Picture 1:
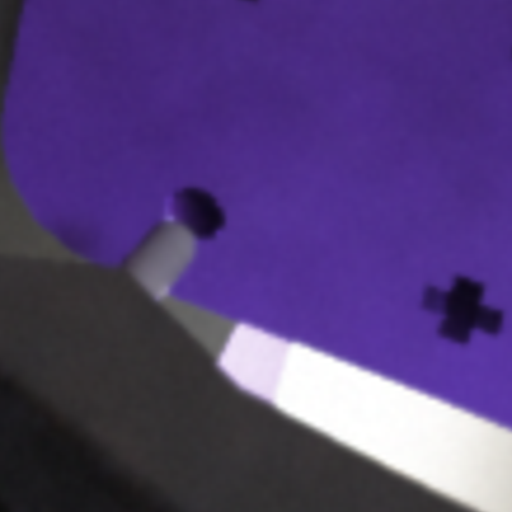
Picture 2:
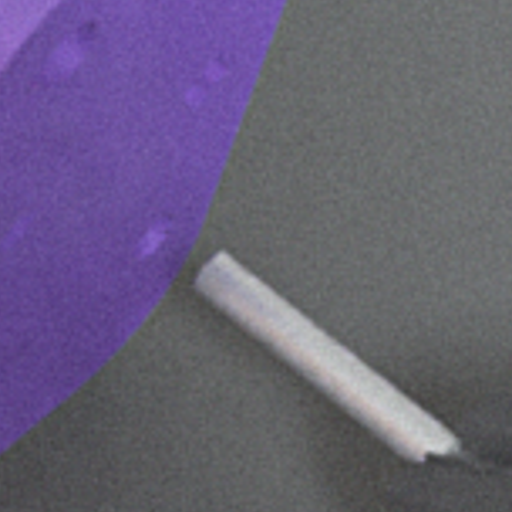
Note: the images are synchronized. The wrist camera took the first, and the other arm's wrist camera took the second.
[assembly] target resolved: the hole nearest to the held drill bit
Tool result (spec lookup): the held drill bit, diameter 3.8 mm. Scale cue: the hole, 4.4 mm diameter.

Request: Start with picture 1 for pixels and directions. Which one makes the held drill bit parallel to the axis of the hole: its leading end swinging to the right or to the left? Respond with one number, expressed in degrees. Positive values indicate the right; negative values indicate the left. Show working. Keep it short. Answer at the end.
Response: Leading end at (172, 242)
10 mm back along its center line: (136, 285)
If it were straight, that would be at (136, 285)
The difference has a component of 0.0 px to the left
At about 13.92 px/mm, that's 0.0 / 13.92 = 0.0 mm
Its tail end leans asin(0.0 / 10) = 0° that way
Answer: 0
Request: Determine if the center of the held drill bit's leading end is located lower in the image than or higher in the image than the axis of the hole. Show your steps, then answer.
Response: Leading end at (172, 242), hole at (194, 213)
Gap along the axis ≈ 4.5 mm
Pushed straight in, it lands at (187, 224)
Its miss has a component of 12.1 px toward the bottom of the picture
Scale that way ≈ 11.24 px/mm
Offset = 12.1 / 11.24 = 1.1 mm
Answer: Lower
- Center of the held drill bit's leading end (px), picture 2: (205, 268)
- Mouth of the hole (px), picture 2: (152, 238)
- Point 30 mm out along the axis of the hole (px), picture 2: (464, 488)
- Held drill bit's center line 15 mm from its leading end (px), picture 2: (359, 391)
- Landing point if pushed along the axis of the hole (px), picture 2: (160, 232)
